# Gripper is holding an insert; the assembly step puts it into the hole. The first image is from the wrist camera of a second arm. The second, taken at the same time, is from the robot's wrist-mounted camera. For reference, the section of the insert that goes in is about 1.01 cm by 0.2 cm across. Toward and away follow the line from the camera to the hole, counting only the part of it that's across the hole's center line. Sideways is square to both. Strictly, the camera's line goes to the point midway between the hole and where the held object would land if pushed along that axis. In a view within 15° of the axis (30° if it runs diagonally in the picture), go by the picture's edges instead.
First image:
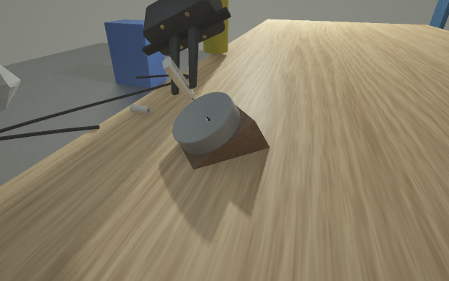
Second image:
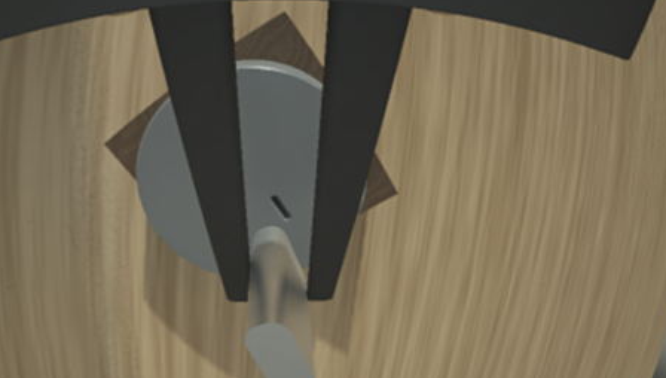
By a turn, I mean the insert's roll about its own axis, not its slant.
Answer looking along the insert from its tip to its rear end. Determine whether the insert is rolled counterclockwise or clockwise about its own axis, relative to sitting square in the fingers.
clockwise
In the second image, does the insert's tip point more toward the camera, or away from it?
away
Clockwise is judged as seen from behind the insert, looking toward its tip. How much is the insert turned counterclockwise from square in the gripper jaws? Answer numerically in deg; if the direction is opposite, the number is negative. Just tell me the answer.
22
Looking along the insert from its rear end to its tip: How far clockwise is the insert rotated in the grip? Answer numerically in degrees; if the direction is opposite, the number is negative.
-22
